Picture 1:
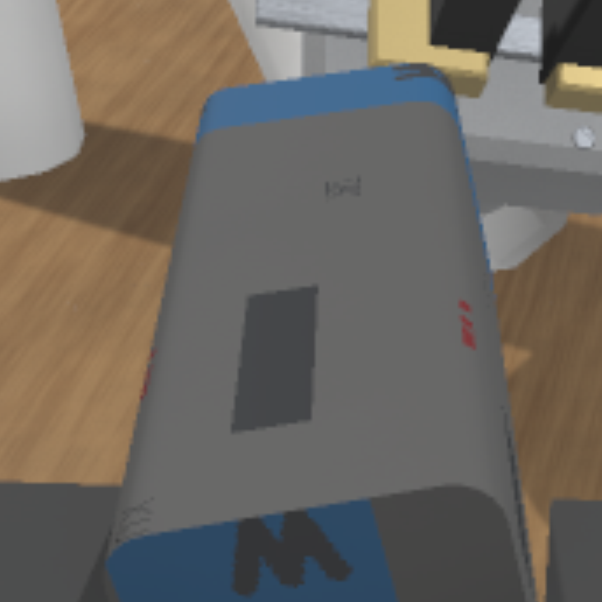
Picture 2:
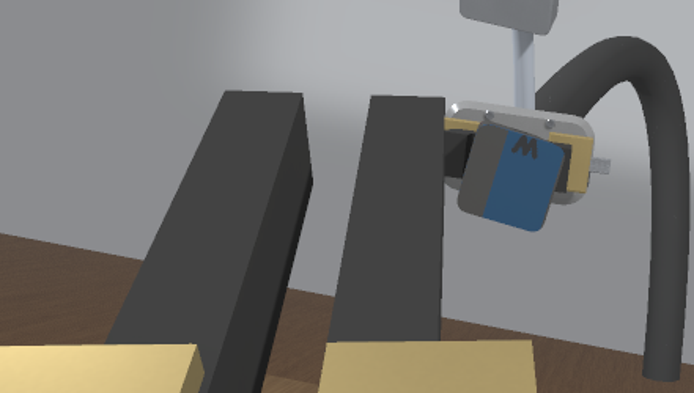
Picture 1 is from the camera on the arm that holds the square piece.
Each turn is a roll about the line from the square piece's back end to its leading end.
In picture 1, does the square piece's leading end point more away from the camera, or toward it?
Away

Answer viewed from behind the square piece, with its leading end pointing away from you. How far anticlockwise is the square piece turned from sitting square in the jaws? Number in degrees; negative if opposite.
+10
